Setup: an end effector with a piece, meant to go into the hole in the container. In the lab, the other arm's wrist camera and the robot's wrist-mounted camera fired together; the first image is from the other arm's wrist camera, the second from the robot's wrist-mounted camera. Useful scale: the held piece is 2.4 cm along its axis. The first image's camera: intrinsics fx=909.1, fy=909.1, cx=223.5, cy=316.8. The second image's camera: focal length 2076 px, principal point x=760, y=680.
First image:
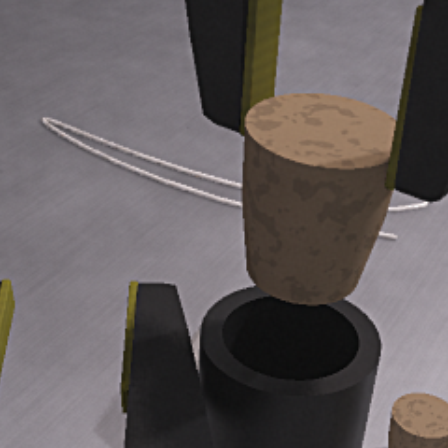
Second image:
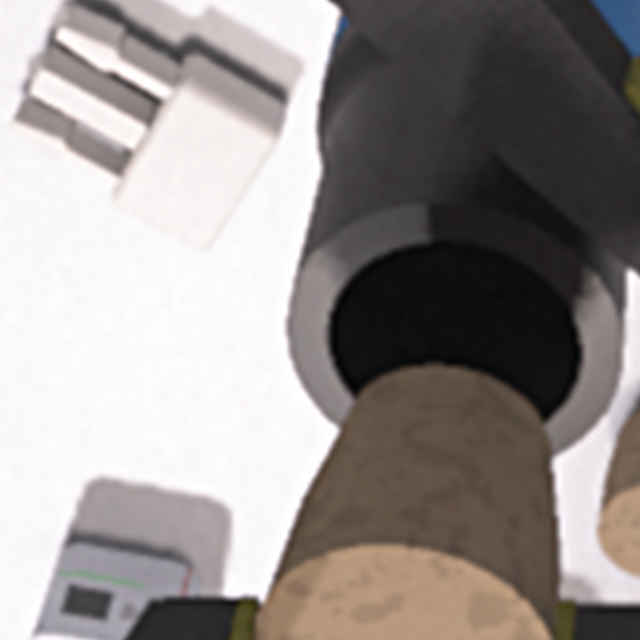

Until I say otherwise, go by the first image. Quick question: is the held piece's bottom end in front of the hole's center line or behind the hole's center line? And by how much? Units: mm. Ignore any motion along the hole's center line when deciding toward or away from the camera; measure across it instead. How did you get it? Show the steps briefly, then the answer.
The first image: leading end at x=302, y=270, hole at x=290, y=335
The second image: leading end at x=448, y=451, hole at x=455, y=348
Let g be the gap along the axis, d the offset away from the first image's camera, and s the offset to the right in the first image
s ≈ 0.6 mm
In the first image it looks 10.0 mm out along the axis: 0.79 g + 0.61 d = 10.0
In the second image it looks 0.6 mm across the axis (right is positive): 0.63 d - 0.77 s = 0.6
Solving: g = 11.4 mm, d = 1.7 mm
Answer: Behind, 1.7 mm
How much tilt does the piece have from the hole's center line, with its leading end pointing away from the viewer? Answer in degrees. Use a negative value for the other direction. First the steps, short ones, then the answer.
Leading end at x=302, y=270
20 mm back along its center line: x=322, y=152
If it were straight, that would be at x=317, y=150
The difference has a component of 1.4 px toward the viewer
At about 3.23 px/mm, that's 1.4 / 3.23 = 0.4 mm
Its rear end leans asin(0.4 / 20) = 1° that way, so its leading end points away from the viewer
Answer: 1
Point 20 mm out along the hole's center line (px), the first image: x=303, y=226
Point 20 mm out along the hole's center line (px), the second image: x=432, y=504
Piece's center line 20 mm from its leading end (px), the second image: x=413, y=622
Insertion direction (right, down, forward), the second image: [-0.01, -0.72, 0.69]
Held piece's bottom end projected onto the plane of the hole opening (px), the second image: x=460, y=365
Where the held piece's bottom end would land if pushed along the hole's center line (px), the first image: x=295, y=329
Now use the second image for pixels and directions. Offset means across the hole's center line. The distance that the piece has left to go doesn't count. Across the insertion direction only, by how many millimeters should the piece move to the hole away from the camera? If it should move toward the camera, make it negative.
-1.7 mm
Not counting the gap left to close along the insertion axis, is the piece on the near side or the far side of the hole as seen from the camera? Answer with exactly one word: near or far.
far
